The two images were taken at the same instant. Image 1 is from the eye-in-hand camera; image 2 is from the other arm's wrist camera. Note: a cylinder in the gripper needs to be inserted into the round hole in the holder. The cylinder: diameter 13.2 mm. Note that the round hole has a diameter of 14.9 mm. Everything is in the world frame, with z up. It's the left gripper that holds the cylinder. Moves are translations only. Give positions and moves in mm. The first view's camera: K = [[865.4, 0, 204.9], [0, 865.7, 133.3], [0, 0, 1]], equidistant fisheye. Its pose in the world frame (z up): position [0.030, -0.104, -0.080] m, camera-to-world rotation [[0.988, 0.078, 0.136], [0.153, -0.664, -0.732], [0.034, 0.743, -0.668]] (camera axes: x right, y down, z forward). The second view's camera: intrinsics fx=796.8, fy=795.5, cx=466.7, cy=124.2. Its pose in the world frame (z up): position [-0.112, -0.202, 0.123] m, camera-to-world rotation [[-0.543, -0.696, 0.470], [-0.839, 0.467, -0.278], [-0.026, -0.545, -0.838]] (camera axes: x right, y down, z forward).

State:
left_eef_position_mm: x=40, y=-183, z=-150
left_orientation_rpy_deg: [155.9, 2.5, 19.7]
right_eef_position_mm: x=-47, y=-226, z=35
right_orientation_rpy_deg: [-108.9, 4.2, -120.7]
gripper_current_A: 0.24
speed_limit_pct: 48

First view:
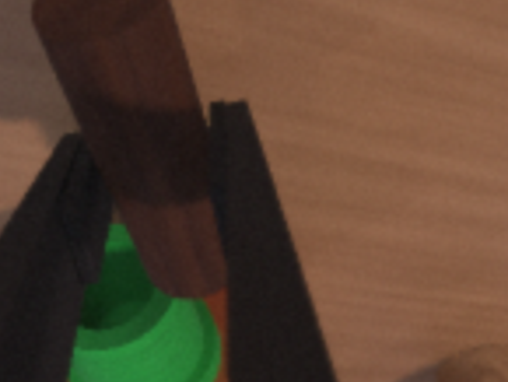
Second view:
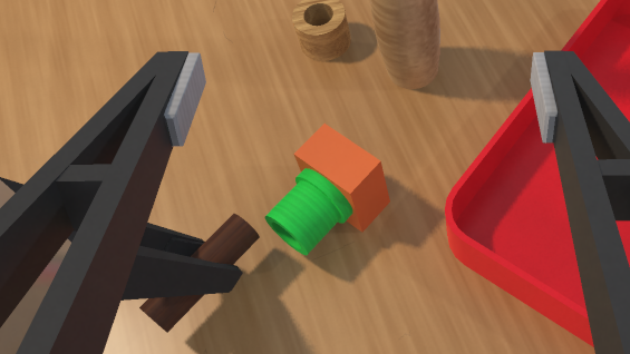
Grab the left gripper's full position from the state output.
x=40, y=-183, z=-150

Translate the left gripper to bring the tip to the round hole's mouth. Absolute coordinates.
x=29, y=-194, z=-151

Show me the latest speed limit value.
48%
